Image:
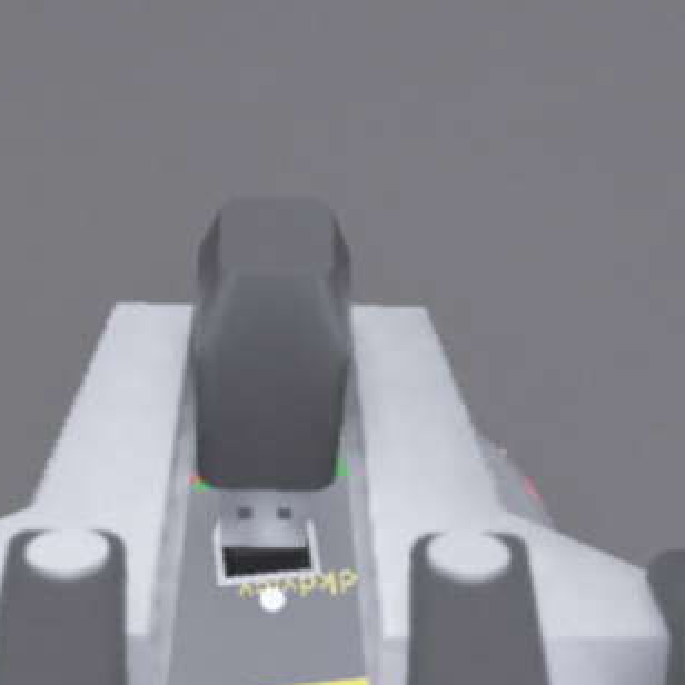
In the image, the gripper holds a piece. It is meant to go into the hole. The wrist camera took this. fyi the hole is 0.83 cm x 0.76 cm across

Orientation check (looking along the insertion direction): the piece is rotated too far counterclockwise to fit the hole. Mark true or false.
False
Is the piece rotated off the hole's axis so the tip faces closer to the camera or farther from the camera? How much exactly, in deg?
Closer, 0.2 deg
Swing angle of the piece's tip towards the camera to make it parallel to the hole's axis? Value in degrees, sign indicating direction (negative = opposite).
-0.2
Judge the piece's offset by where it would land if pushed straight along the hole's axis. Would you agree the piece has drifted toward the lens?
No
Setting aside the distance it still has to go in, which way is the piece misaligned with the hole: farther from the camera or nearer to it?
Farther
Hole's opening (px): (264, 539)
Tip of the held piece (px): (263, 515)
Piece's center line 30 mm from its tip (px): (273, 304)
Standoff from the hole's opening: 2.2 mm
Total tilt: 1.4 deg
